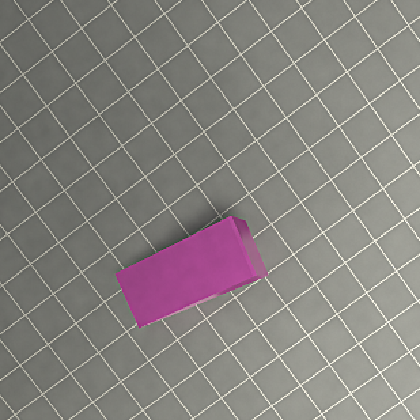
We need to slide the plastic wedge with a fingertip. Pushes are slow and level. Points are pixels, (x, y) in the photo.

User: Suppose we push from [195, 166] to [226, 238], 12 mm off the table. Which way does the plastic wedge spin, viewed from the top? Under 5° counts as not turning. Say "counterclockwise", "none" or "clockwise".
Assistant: clockwise
